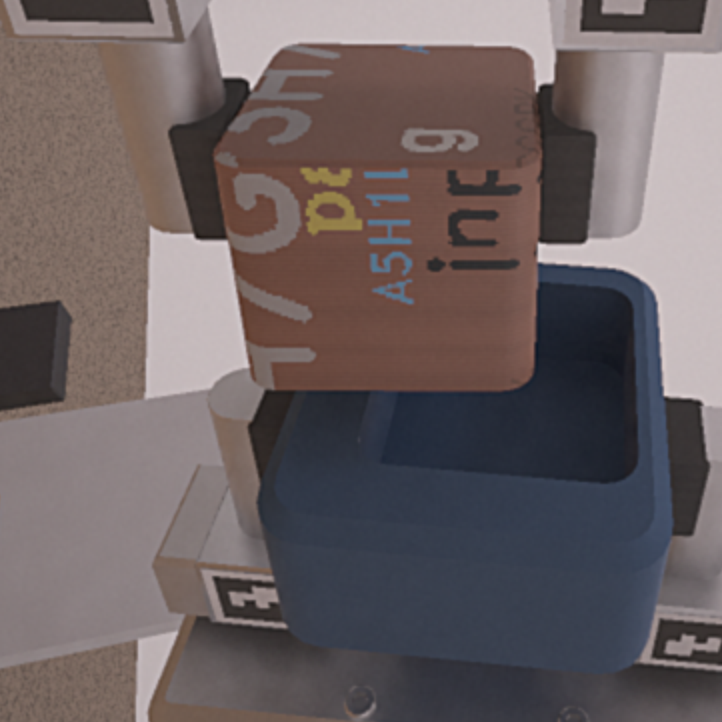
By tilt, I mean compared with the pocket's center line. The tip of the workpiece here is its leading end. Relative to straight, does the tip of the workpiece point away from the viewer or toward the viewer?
toward
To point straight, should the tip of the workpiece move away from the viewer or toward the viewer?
away
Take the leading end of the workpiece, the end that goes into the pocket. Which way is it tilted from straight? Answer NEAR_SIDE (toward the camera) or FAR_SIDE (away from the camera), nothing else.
NEAR_SIDE
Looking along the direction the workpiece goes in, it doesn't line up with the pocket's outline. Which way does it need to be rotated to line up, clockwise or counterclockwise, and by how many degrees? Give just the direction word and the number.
clockwise 6
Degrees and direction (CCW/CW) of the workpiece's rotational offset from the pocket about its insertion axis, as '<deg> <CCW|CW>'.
6 CCW
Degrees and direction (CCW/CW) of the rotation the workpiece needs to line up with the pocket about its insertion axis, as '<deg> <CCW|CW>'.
6 CW
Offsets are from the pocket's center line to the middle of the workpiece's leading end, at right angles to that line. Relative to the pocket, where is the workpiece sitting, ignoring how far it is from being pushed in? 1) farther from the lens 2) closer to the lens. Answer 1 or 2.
1
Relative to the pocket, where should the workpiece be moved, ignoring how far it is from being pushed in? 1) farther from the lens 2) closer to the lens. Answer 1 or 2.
2
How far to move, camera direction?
4.0 mm toward the camera.
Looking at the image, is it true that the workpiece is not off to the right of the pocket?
Yes
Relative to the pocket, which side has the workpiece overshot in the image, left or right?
Left
